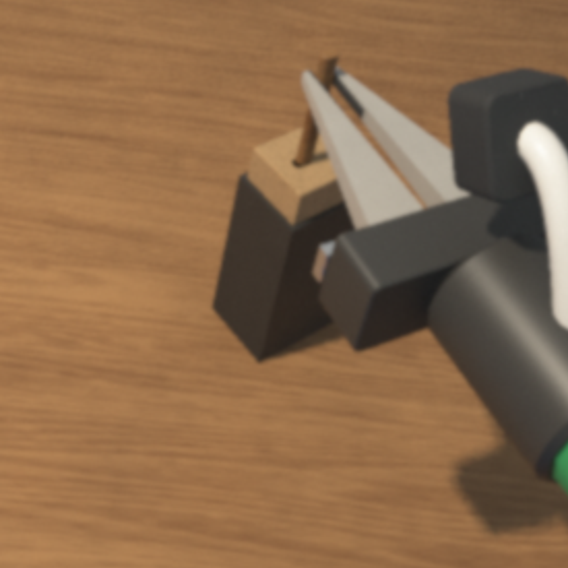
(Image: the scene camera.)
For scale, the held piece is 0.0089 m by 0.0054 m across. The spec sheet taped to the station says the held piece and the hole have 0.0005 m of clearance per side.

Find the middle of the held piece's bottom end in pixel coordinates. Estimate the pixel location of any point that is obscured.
[303, 159]

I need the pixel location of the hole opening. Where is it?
[301, 161]

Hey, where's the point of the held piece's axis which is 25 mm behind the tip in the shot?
[313, 121]

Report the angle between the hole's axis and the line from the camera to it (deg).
47 deg

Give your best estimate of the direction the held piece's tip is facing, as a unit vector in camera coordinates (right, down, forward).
[-0.13, 0.77, 0.63]

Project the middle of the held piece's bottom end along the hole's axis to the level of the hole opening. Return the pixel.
[303, 161]

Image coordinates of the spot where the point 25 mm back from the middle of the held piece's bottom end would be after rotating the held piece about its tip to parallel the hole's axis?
[313, 121]
